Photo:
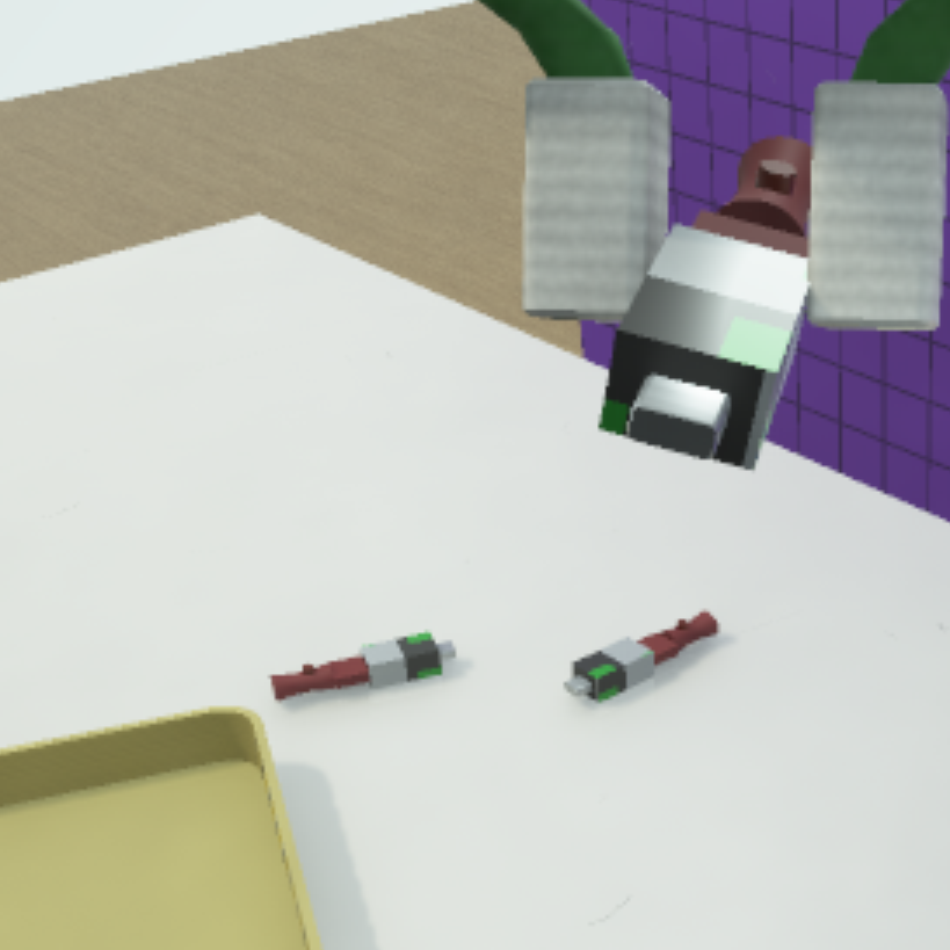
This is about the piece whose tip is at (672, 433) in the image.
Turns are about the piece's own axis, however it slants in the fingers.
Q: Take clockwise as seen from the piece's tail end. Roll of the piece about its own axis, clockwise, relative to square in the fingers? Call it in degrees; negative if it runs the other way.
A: -14
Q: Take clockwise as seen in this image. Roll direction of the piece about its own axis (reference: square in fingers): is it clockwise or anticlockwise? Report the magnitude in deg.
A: clockwise, 14 deg
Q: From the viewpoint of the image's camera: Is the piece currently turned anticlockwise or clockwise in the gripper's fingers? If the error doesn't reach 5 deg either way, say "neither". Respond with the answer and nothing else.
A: clockwise
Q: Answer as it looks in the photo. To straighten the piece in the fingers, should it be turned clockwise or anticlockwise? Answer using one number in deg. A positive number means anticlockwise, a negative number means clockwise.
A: 14
